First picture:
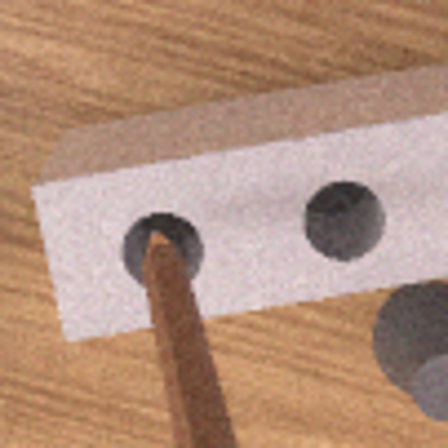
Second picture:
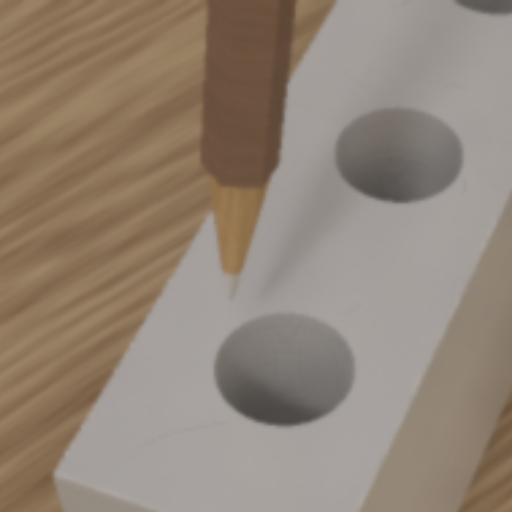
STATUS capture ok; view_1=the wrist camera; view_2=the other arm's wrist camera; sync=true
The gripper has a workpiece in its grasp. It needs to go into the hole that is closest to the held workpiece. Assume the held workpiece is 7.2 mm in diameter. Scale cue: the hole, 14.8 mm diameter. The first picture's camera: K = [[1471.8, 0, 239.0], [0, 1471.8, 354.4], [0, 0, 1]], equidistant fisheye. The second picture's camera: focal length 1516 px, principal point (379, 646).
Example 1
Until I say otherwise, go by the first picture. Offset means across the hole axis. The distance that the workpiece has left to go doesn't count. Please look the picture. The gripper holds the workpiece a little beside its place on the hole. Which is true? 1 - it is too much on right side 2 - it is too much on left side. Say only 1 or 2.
2
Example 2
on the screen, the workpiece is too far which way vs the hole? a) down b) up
b
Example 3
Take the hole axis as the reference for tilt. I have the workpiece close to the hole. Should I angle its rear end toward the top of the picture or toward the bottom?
Top
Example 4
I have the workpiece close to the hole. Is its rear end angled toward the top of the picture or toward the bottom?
Bottom
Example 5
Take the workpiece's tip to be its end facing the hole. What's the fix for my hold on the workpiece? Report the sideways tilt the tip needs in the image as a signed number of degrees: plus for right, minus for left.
7°
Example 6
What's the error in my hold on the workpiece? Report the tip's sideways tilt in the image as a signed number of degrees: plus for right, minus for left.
-7°
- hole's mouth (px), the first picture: (162, 252)
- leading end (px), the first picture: (155, 231)
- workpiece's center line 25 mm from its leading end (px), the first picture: (166, 278)
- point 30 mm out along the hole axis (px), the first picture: (153, 299)
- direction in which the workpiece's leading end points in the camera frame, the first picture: [-0.12, -0.37, 0.92]
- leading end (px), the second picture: (229, 298)
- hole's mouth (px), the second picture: (284, 368)
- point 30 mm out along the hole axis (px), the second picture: (274, 152)
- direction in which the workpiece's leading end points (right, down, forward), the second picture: [-0.14, 0.52, 0.84]
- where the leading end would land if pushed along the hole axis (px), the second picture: (234, 349)
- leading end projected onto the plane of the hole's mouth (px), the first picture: (158, 221)
